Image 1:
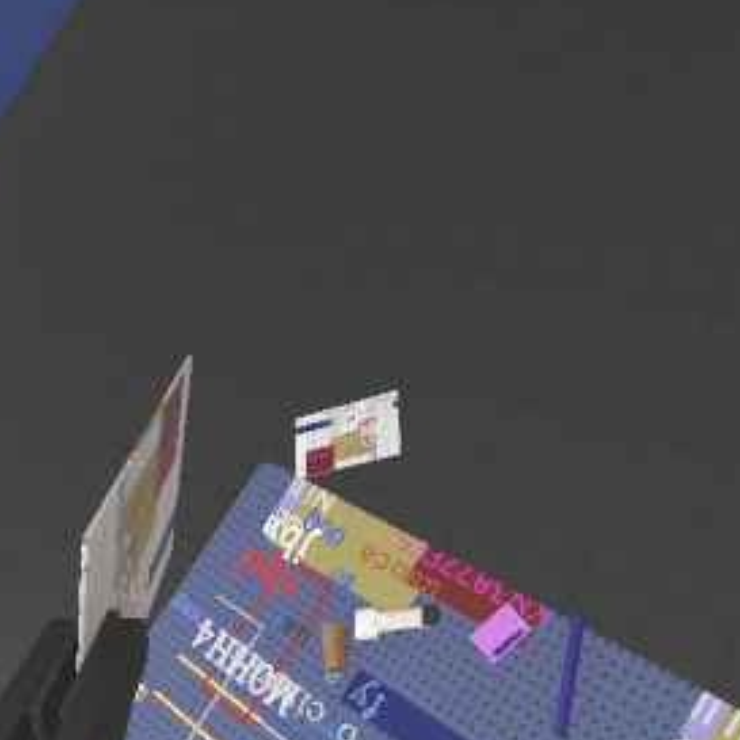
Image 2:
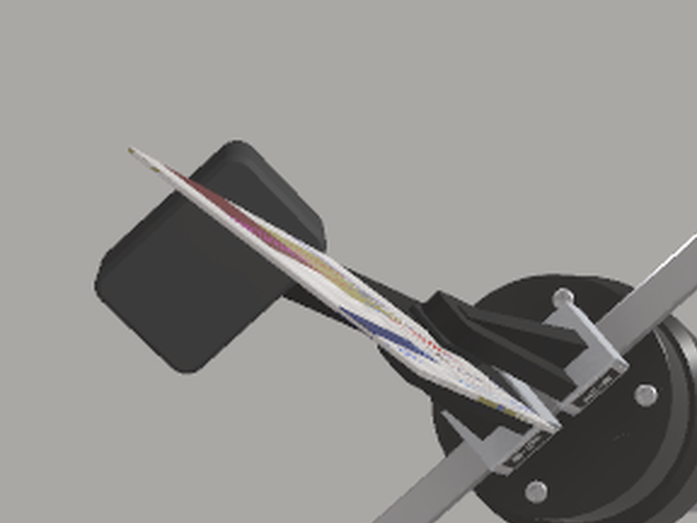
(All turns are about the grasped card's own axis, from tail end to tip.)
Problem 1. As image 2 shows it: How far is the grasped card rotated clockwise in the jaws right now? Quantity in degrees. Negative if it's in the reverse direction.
-12
